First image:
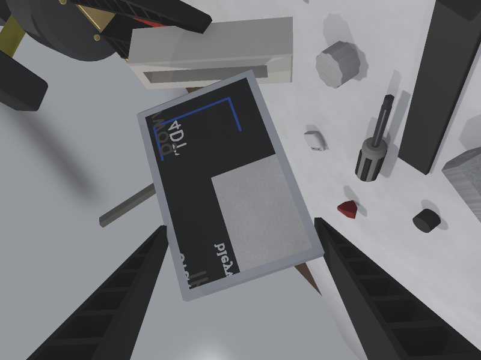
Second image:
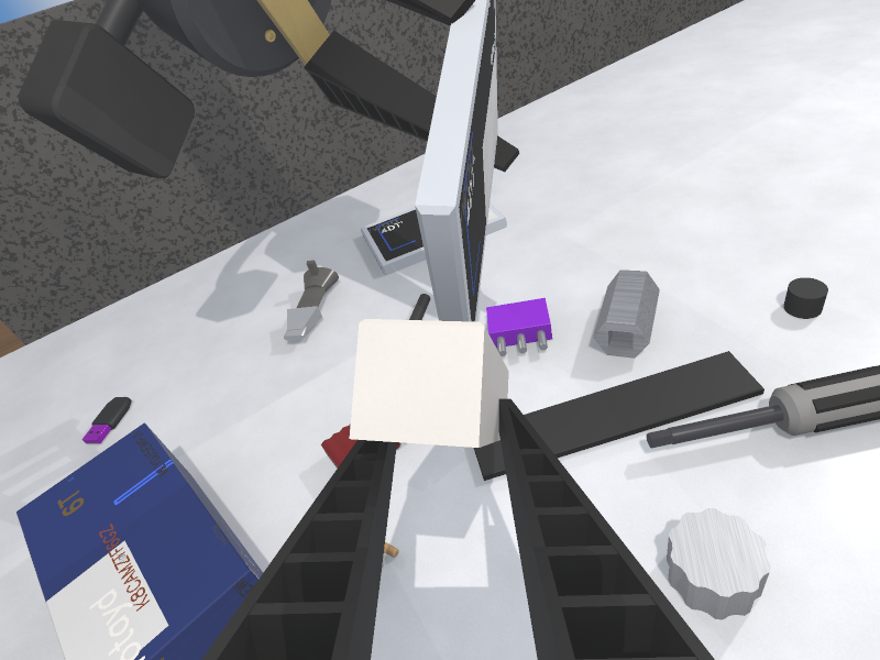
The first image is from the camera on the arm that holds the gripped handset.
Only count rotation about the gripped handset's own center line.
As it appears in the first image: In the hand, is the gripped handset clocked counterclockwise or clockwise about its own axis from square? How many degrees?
Counterclockwise, 9°
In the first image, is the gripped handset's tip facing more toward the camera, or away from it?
Away
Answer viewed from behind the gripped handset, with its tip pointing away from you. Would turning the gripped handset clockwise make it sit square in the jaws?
Yes
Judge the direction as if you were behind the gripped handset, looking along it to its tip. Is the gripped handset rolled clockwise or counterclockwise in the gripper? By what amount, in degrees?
Counterclockwise, 9°
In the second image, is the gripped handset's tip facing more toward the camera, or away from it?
Toward
